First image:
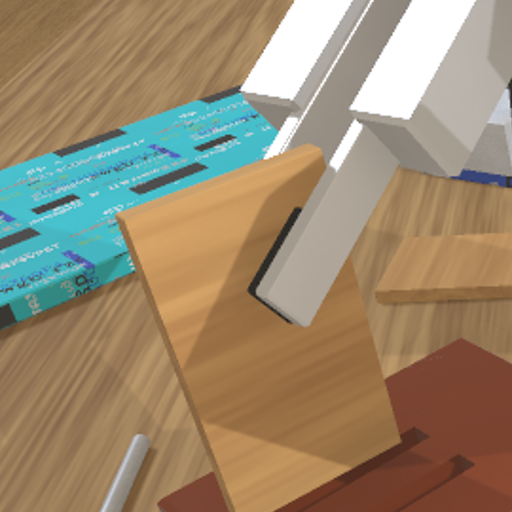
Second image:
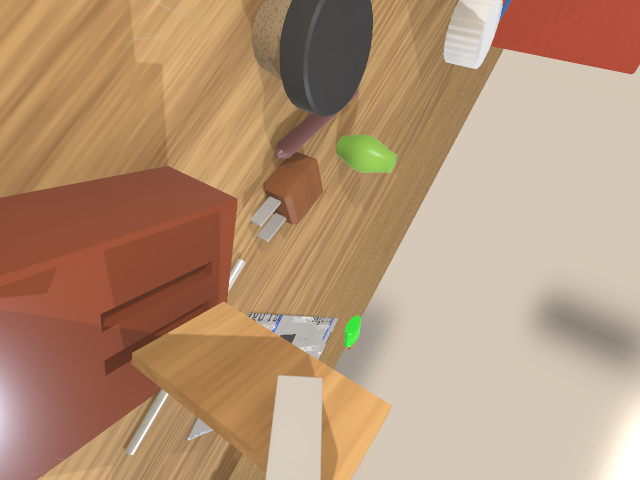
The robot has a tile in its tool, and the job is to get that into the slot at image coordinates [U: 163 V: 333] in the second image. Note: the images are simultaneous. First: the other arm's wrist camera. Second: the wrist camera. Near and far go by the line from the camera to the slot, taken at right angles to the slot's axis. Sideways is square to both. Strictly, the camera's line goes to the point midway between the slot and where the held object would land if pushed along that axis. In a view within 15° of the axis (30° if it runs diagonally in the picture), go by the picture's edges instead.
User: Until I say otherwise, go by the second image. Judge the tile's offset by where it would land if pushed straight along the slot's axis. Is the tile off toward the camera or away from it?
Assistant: away

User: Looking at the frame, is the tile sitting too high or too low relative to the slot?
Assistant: Too high

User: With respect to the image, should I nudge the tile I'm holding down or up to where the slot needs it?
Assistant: down

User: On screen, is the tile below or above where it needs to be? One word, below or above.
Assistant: above

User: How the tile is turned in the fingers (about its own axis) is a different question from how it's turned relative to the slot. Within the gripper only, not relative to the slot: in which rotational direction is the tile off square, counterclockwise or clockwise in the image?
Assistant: Clockwise

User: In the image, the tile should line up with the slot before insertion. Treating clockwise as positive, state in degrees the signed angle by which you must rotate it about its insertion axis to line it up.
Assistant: -3°
